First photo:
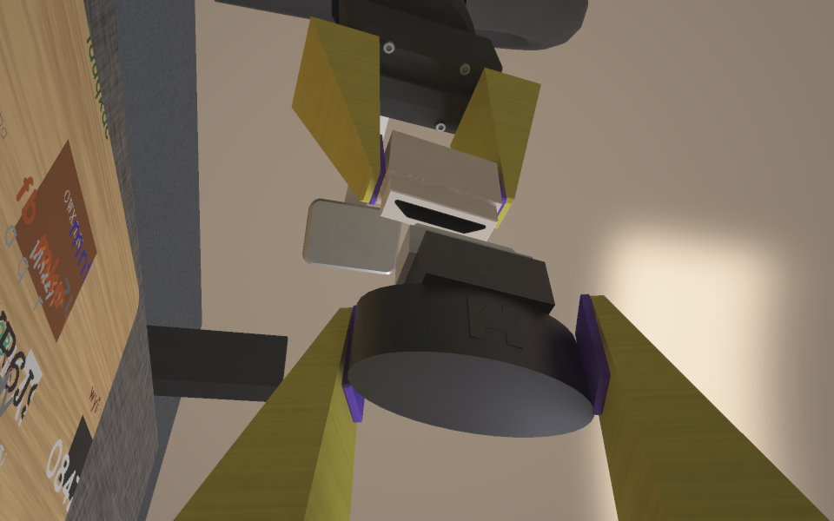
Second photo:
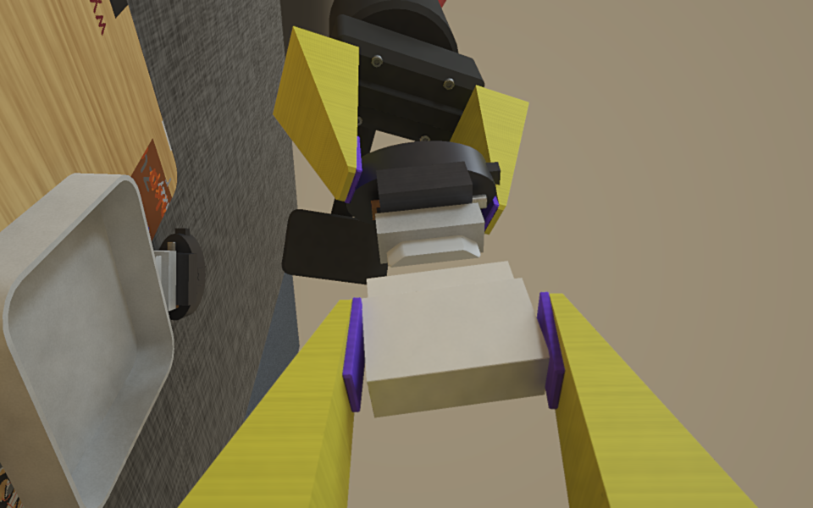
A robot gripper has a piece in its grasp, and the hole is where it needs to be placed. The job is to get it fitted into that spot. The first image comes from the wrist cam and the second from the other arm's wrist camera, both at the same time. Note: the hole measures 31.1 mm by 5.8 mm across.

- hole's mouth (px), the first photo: [438, 219]
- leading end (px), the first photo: [462, 241]
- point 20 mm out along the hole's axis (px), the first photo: [438, 261]
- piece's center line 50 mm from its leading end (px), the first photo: [474, 388]
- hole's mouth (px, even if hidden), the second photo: [438, 284]
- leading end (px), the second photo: [434, 257]
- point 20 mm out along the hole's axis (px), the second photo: [428, 235]
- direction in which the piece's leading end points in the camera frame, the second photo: [0.10, 0.64, -0.76]
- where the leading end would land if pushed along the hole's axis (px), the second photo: [447, 316]
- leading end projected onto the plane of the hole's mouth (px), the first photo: [460, 189]
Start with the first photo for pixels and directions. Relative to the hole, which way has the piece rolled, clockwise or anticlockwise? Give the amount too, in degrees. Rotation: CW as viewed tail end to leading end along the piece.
anticlockwise, 1°
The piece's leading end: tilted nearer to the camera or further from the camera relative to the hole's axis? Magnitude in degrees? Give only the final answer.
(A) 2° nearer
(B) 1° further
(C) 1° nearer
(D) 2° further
D
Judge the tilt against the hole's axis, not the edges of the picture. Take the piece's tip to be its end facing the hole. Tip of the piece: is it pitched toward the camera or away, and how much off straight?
Away, 2°
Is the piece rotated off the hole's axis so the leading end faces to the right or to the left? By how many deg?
left, 1°
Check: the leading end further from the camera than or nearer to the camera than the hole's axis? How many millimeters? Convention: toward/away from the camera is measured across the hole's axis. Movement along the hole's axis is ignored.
nearer, 11.4 mm
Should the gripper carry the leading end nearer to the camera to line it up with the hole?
no
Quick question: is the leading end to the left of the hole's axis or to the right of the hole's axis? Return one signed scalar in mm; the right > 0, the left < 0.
6.9
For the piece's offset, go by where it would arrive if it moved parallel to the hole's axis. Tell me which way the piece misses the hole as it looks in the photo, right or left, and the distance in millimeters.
Right, 6.9 millimeters
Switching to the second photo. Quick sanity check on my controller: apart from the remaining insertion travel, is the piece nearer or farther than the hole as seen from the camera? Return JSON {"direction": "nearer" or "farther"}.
{"direction": "farther"}
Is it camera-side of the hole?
No.
